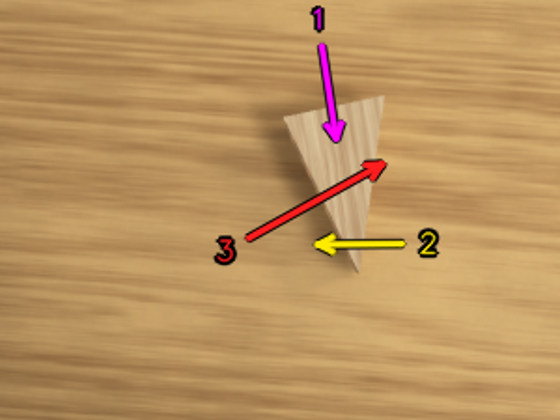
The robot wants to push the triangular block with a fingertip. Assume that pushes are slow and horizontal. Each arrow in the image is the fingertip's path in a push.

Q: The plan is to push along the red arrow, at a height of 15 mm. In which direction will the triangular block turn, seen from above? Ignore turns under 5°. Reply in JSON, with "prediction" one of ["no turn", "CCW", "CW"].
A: {"prediction": "CCW"}

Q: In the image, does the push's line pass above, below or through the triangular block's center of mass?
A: Below it

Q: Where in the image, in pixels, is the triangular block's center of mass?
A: (341, 168)

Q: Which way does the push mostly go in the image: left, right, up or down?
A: right

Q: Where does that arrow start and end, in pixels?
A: From (248, 238) to (381, 164)
